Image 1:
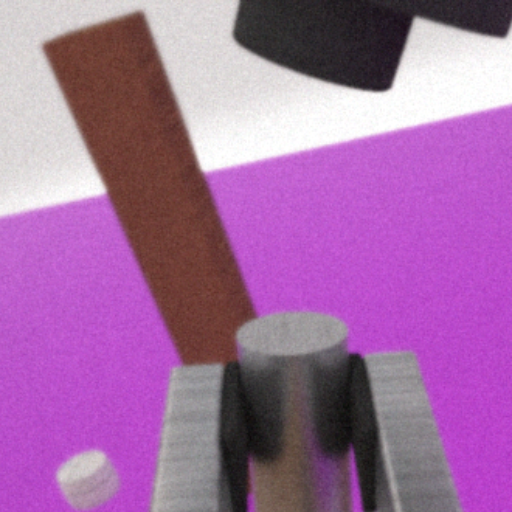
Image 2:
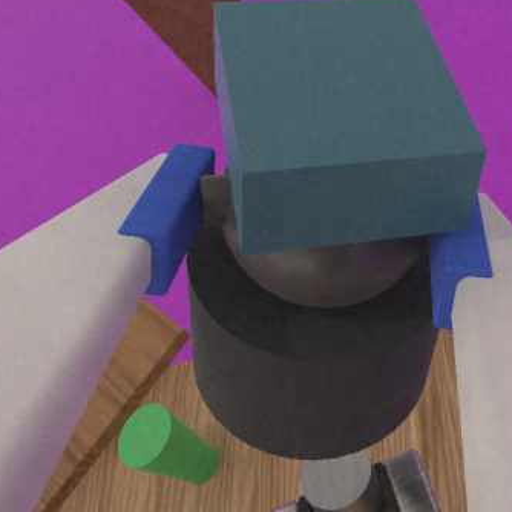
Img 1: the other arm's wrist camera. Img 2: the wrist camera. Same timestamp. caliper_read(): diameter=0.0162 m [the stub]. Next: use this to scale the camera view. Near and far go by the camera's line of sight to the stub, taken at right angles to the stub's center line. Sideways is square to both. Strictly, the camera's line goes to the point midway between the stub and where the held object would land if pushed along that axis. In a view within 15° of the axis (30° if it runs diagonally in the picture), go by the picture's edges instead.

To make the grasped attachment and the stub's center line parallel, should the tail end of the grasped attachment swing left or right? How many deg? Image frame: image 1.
Left, 19°
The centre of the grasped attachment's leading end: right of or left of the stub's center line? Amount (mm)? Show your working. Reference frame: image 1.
Leading end at (312,63), stub at (292,332)
Gap along the axis ≈ 35.8 mm
Pushed straight on, it lands at (325,329)
Its miss has a component of 33.3 px right
Scale that way ≈ 6.88 px/mm
Offset = 33.3 / 6.88 = 4.8 mm
Final answer: Right, 4.8 mm
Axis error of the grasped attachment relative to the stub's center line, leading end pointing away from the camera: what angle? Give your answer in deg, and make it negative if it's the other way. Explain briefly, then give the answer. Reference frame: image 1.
If it were straight, the grasped attachment would be seen about 85° from end-on
It's seen about 81° from end-on
Its tail end leans 85 - 81 = 4° closer to the camera, so its leading end points farther from the camera
Final answer: 4
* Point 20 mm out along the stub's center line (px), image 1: (282,193)
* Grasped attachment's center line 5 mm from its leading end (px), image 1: (324,20)
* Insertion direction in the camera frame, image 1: [0.03, 0.87, 0.49]
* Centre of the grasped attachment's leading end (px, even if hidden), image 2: (310,379)
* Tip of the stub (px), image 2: (335,472)
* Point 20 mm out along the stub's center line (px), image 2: (309,429)
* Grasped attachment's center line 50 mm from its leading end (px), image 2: (327,200)
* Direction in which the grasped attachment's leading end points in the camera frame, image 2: [-0.13, 0.75, 0.65]
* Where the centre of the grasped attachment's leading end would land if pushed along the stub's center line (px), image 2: (355,463)
